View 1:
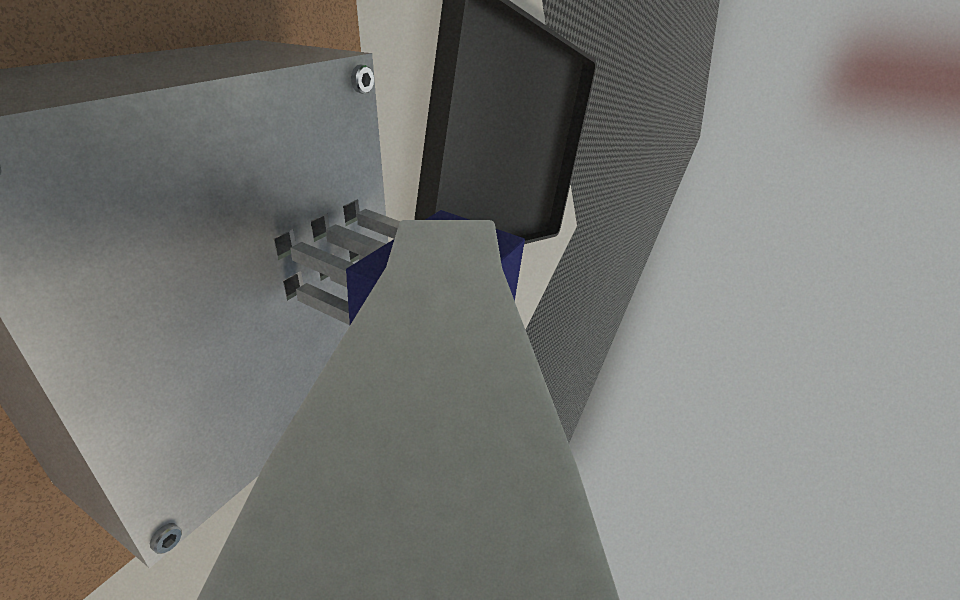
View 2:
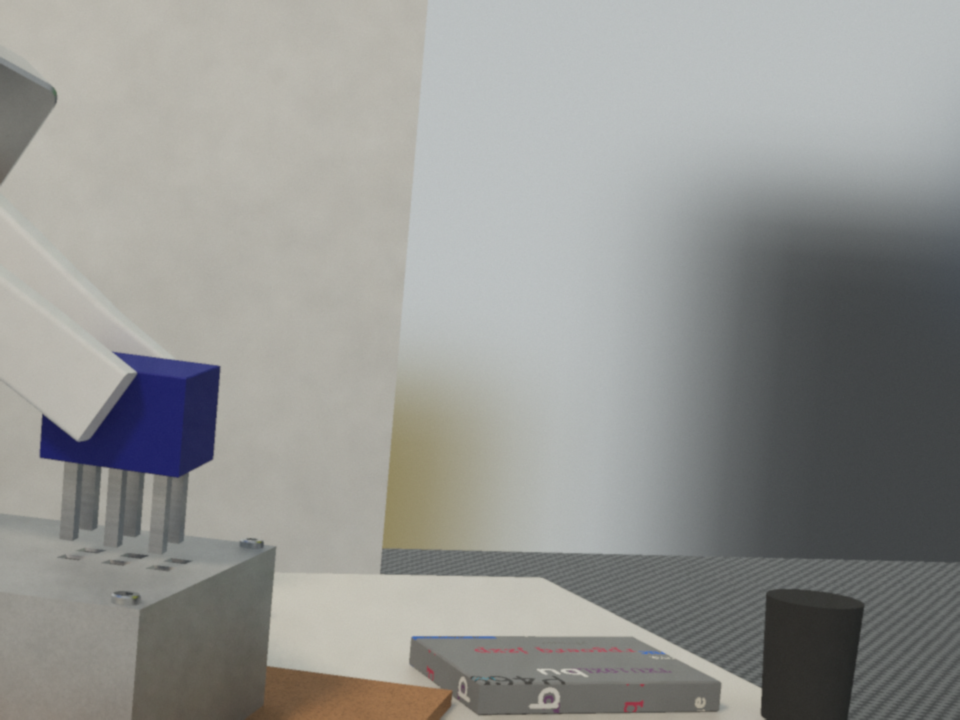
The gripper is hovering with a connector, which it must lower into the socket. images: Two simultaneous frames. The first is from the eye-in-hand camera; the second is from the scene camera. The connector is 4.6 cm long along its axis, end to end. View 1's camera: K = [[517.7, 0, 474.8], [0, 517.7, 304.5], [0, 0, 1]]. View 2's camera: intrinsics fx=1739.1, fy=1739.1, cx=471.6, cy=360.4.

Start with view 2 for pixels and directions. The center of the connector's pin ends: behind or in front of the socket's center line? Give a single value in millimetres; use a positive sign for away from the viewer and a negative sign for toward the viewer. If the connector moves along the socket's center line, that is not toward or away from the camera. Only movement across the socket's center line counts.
0.9

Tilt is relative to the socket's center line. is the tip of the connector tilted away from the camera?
yes

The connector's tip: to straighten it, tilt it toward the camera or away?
Toward, by 5.2°.

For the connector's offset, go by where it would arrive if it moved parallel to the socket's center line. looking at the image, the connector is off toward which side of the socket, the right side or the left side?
the left side
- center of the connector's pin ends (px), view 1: [332, 252]
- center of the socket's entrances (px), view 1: [324, 247]
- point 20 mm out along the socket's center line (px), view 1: [380, 267]
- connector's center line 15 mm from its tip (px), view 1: [377, 271]
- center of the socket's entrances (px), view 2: [125, 559]
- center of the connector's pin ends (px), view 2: [122, 540]
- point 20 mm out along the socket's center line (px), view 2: [131, 482]
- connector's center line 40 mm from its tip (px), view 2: [133, 387]
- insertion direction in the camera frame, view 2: [-0.09, 0.99, 0.05]
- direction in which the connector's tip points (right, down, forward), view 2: [-0.10, 0.98, 0.14]
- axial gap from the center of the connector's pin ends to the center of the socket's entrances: 4.7 mm
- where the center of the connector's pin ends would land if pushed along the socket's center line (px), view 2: [120, 558]
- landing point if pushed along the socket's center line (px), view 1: [320, 248]

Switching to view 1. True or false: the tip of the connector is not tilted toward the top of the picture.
False

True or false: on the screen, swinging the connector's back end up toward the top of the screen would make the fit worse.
False

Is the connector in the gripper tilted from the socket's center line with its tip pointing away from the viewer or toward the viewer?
toward

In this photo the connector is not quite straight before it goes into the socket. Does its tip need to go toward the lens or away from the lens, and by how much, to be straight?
Away from the lens, 4.3°
